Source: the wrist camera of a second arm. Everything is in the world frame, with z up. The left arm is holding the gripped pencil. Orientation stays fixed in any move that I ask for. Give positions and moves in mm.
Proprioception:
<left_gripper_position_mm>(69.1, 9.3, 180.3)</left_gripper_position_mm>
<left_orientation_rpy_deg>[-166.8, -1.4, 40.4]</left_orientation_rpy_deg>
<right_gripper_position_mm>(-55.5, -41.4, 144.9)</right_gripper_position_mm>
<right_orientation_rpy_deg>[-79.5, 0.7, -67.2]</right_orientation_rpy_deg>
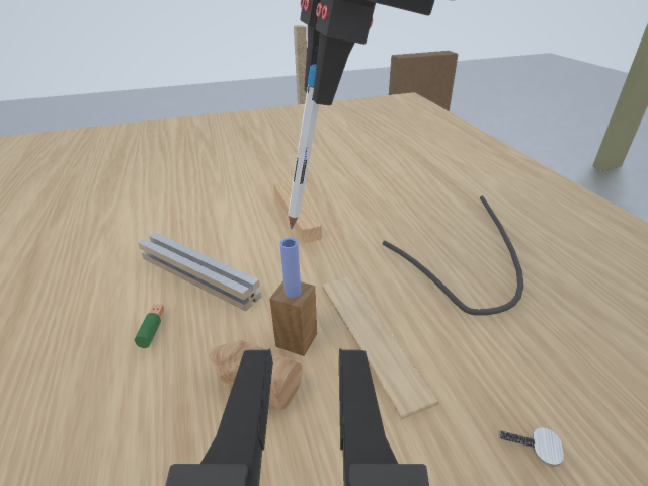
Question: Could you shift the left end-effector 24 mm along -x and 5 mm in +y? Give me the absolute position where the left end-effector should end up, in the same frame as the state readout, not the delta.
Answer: (45.1, 14.3, 180.3)
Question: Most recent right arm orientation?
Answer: [-79.5, 0.7, -67.2]
